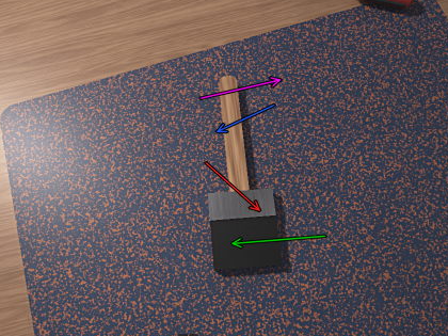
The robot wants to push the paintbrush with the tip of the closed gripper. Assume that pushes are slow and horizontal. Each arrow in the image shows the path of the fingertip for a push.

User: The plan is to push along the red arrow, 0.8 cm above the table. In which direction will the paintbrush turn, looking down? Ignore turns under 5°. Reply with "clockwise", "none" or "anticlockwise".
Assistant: none
